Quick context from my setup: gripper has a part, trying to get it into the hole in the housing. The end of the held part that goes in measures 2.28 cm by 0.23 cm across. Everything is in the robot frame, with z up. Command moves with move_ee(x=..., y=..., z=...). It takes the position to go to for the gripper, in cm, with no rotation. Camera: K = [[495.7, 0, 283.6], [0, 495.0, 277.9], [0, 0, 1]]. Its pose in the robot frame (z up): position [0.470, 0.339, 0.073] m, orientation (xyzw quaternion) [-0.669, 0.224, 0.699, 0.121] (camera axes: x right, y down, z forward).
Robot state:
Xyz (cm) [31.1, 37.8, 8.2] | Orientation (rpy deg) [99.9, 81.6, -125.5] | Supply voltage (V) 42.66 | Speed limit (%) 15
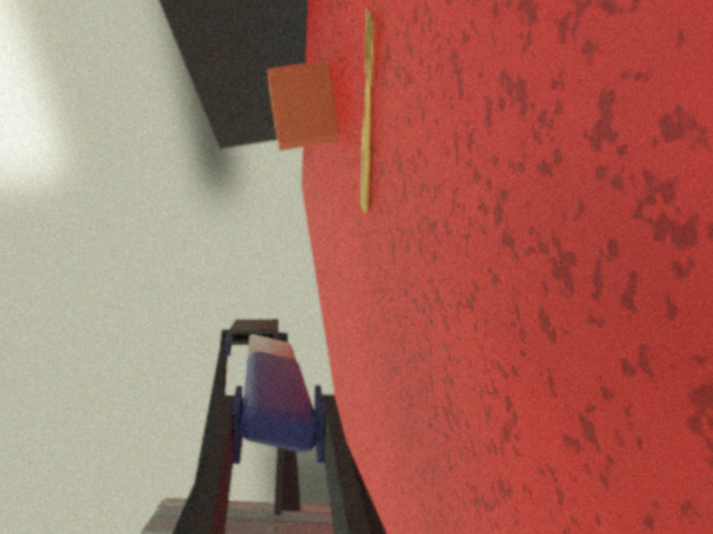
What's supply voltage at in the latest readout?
42.66 V
